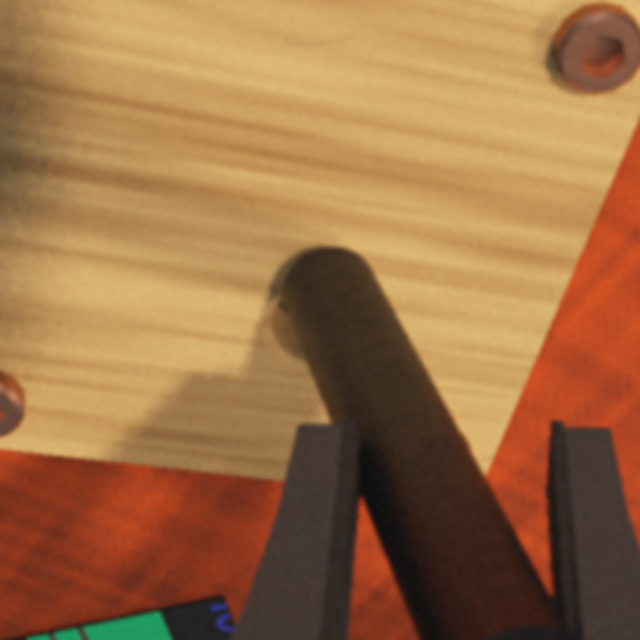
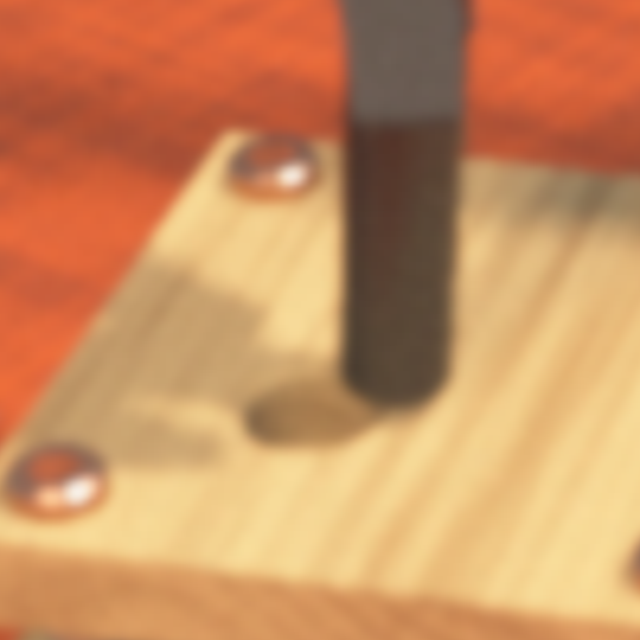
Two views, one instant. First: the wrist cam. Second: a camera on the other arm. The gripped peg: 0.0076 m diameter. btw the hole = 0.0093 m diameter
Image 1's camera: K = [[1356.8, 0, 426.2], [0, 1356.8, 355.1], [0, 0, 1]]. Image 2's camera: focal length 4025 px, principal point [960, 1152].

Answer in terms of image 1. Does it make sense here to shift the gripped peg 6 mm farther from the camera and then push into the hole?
Not yet. Tilt the gripped peg's rear end 9° left and 8° farther from the camera, pivoting on its tip. Then make that move, and slide it straight in.
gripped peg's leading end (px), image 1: [328, 289]
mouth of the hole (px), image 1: [328, 328]
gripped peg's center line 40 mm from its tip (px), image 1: [487, 624]
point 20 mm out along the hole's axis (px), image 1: [350, 500]
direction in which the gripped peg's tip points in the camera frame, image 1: [-0.27, -0.49, 0.83]
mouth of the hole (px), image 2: [310, 404]
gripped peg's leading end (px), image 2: [395, 369]
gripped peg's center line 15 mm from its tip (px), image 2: [402, 183]
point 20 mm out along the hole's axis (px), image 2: [269, 128]
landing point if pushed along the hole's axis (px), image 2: [399, 401]
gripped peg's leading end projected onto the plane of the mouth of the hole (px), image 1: [326, 271]
